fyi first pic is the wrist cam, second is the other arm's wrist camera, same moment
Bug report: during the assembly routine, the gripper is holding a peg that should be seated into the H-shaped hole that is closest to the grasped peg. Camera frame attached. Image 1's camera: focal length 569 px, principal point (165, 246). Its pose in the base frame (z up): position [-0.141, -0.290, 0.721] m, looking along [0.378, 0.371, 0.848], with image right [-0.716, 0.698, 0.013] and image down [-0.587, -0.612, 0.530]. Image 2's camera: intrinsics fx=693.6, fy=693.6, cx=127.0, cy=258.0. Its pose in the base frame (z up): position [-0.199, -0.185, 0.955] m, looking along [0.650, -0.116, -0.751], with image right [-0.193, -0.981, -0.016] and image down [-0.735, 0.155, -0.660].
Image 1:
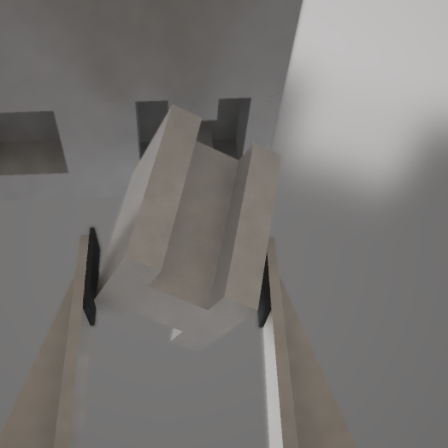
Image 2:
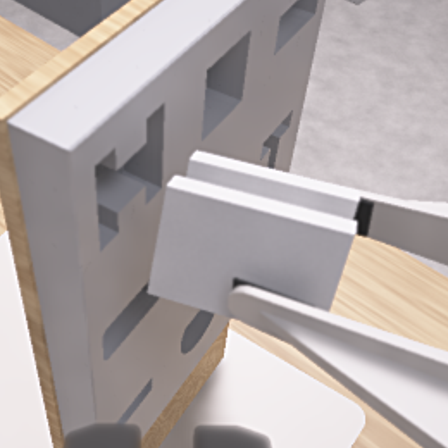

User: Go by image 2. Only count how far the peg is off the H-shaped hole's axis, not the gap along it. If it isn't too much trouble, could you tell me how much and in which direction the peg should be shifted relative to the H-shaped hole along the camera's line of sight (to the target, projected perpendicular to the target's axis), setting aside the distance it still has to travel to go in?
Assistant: 3.1 mm toward the camera
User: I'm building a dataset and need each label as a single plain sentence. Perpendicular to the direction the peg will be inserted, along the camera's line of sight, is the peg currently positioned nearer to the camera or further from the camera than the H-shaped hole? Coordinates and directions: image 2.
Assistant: It is positioned further from the camera.
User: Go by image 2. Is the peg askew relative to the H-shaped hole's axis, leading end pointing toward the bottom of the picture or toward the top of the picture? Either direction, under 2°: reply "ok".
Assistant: down
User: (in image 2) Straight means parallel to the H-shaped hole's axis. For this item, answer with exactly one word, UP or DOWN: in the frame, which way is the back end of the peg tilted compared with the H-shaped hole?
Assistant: UP
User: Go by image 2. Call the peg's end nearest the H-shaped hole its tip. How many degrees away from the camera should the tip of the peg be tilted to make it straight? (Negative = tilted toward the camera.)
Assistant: 11°
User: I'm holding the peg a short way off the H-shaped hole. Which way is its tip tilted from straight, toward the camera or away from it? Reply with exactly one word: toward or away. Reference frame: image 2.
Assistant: toward
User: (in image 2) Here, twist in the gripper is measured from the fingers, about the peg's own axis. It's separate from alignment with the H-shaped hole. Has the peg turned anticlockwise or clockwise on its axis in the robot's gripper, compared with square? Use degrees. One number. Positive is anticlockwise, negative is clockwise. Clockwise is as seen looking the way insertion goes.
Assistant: -23
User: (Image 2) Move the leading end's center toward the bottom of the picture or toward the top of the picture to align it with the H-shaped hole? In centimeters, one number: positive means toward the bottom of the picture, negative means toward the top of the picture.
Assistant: -0.50
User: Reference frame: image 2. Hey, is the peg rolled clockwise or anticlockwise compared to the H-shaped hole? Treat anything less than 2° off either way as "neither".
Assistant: clockwise
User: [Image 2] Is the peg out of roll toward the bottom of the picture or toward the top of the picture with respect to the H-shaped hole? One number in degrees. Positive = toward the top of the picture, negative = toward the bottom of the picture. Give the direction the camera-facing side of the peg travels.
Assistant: +22
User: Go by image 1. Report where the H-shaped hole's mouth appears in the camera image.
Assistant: (191, 139)
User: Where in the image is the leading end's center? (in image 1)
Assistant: (202, 164)
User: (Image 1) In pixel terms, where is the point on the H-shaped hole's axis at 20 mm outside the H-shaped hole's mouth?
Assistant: (196, 198)
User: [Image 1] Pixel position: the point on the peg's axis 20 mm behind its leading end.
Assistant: (186, 228)
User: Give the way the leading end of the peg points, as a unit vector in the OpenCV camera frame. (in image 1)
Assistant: [0.22, -0.81, 0.54]
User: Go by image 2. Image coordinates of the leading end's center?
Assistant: (172, 219)
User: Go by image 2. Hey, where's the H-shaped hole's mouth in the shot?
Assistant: (131, 178)
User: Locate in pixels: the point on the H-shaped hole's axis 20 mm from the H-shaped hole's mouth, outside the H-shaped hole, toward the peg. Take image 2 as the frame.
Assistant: (199, 209)
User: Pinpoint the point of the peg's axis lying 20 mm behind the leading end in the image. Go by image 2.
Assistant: (250, 240)
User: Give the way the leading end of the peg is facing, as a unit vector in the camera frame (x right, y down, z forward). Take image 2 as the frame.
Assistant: [-0.94, -0.27, 0.22]
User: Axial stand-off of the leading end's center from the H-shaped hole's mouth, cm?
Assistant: 1.36 cm
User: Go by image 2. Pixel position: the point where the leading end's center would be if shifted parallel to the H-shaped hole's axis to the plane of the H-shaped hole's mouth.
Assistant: (128, 198)
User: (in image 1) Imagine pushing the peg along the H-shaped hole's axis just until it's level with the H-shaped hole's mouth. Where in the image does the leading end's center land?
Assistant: (199, 124)
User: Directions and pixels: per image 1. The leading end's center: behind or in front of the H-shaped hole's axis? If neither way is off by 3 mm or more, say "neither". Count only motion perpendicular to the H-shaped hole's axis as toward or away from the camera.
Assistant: in front
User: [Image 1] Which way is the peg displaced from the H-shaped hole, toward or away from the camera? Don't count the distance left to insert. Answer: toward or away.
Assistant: toward
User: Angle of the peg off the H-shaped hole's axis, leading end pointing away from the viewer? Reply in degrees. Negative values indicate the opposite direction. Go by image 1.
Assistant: +3
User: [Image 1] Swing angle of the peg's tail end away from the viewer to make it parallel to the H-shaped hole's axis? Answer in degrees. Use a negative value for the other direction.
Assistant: +3
